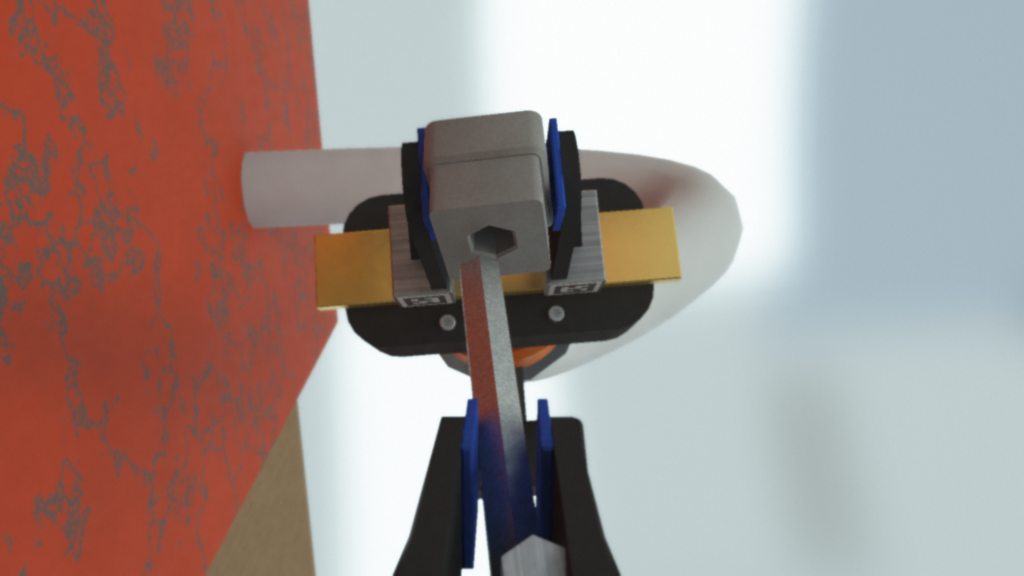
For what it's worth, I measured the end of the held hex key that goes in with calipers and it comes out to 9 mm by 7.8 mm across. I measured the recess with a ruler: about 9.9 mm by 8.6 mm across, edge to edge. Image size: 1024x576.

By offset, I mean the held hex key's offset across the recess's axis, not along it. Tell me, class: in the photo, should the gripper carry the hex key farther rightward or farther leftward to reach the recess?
It should carry it farther rightward.

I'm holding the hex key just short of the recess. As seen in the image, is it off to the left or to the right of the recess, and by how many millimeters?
To the left, 2.9 mm

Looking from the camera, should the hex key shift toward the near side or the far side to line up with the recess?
Near side

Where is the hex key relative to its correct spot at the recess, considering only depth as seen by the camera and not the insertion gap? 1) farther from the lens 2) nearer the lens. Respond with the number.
1

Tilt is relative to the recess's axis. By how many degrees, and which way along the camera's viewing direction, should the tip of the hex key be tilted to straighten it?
8.9° toward the camera

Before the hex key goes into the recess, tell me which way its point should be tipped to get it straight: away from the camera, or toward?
Toward

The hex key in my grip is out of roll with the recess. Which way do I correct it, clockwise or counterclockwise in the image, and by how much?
Counterclockwise, by 9.6°.

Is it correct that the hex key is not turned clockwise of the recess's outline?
No

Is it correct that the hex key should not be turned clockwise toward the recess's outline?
Yes

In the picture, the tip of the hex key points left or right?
left

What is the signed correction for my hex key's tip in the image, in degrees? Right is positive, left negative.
4.5°
